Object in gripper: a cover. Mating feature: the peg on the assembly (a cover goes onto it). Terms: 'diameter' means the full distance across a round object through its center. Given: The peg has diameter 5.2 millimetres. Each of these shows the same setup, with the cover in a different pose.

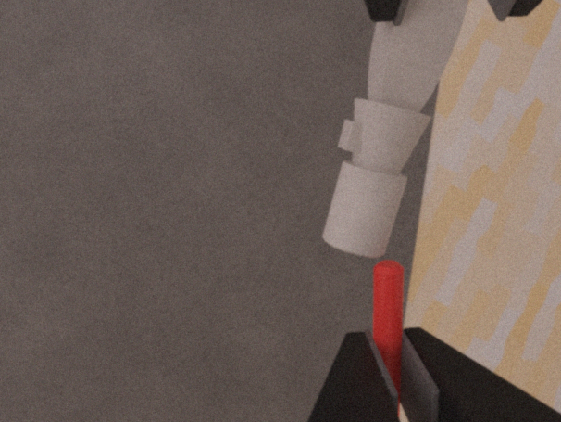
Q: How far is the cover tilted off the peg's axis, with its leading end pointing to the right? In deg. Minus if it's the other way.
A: -16
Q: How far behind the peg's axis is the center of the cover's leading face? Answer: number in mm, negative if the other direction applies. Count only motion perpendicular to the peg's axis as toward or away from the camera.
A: 3.9

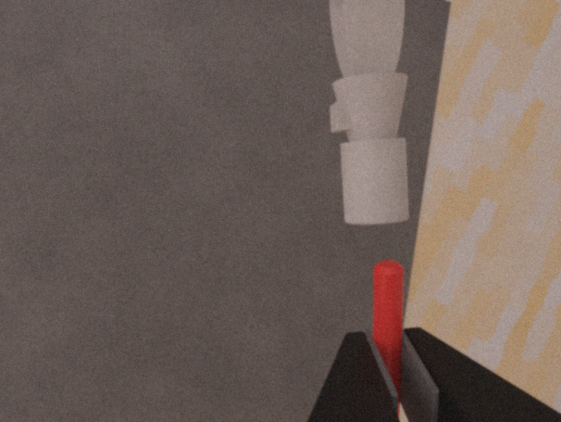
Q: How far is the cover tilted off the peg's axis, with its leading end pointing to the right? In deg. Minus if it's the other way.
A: 3
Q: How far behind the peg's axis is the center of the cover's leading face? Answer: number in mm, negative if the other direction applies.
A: 6.5

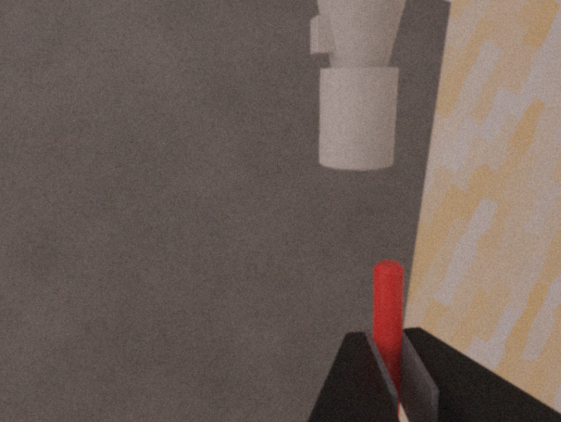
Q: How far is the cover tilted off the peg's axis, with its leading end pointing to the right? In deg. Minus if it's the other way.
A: -2
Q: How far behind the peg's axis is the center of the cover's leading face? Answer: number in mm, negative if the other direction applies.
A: -1.8

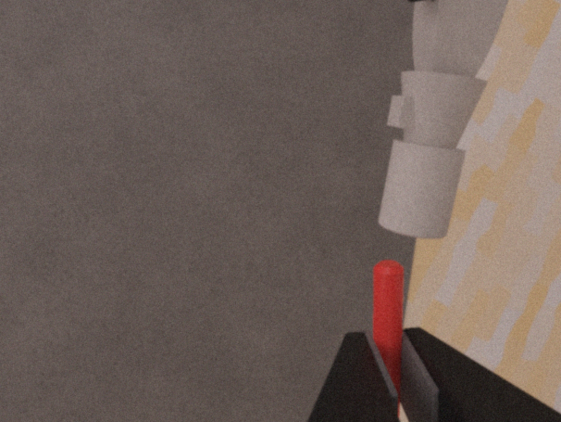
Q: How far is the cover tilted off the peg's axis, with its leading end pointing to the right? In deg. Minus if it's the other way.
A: -9
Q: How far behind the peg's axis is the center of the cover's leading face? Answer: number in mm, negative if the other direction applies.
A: 2.3

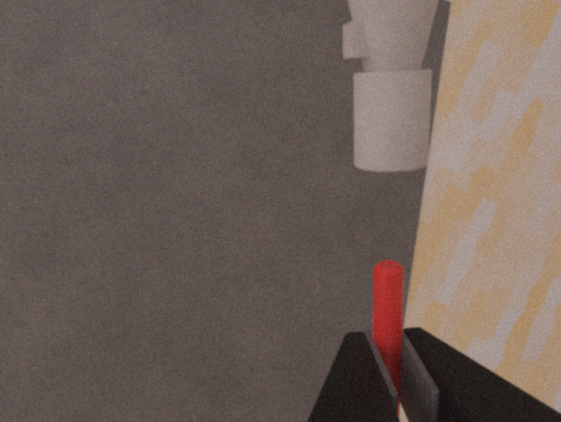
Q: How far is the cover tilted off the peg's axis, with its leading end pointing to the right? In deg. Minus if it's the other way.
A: 0
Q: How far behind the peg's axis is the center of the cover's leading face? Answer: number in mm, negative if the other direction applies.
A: 0.0

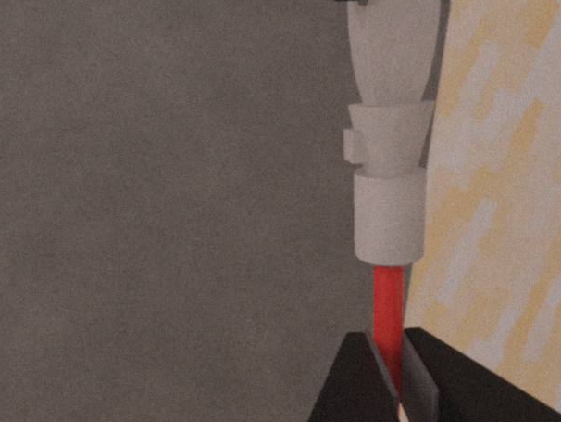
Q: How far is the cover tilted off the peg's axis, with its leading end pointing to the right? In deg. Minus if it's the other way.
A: 0
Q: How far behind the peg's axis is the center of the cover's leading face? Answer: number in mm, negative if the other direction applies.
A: 0.0
